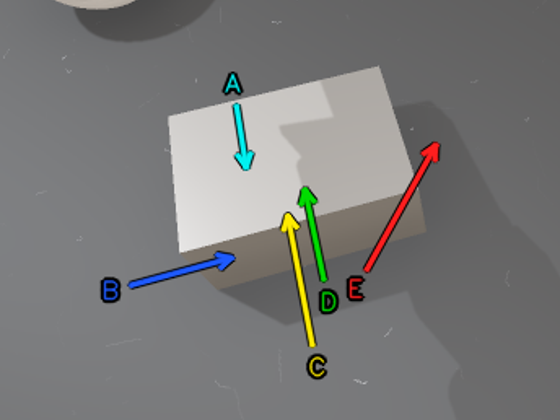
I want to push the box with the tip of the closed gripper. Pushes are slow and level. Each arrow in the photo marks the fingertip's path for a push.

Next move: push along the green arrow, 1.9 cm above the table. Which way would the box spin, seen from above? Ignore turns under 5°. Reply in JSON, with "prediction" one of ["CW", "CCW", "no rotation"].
{"prediction": "no rotation"}
